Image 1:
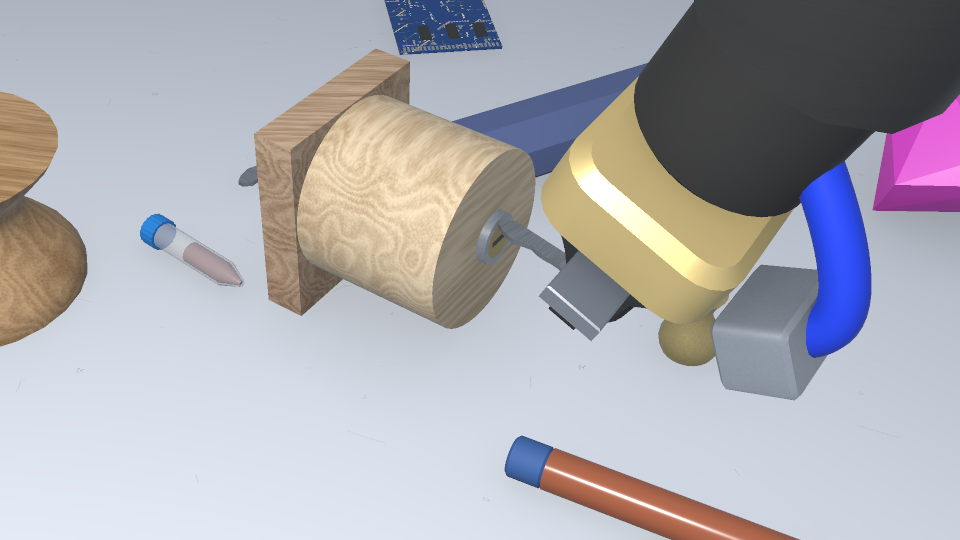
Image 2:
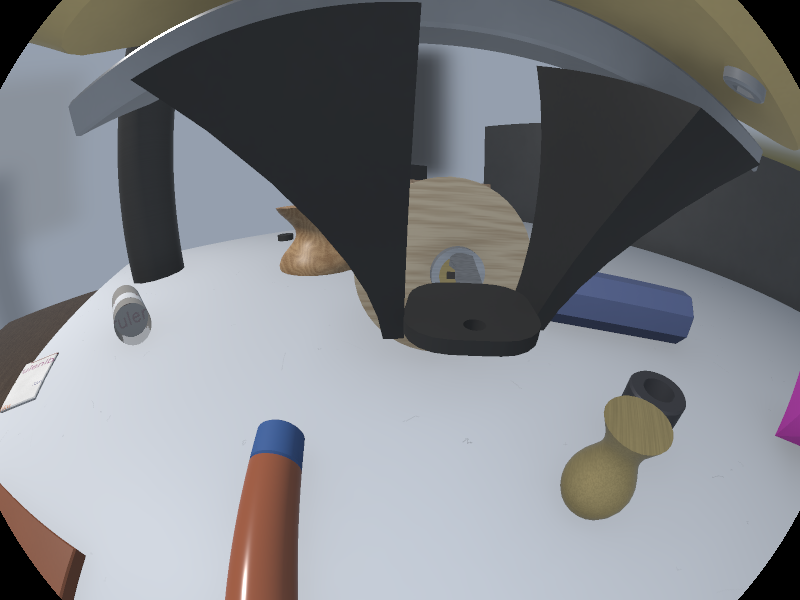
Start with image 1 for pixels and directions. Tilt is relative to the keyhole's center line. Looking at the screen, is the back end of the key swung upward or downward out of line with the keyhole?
downward
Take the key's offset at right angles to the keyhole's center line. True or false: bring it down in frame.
True
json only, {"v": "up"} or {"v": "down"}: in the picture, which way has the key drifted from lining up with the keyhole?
{"v": "up"}
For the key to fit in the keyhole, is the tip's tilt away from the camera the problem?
Yes
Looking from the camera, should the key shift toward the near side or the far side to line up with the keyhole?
Far side
